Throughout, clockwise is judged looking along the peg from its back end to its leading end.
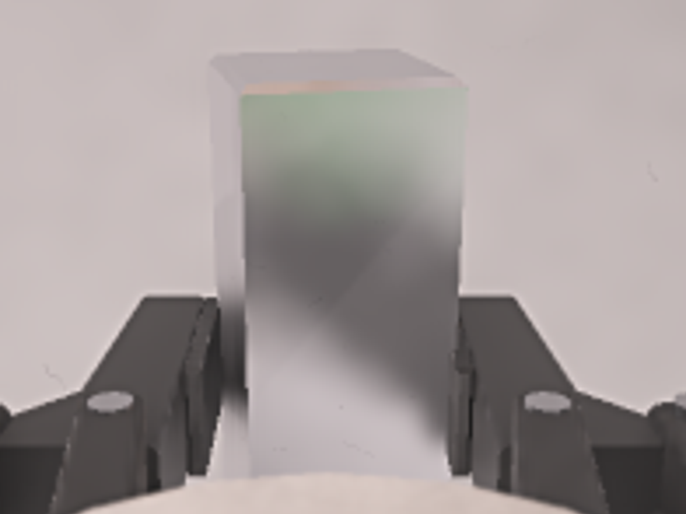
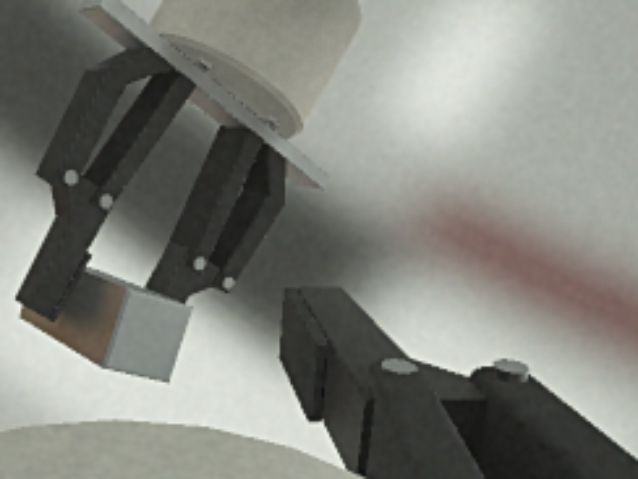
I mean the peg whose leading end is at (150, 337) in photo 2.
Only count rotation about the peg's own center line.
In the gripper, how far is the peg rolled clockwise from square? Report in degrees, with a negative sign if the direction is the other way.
13.2
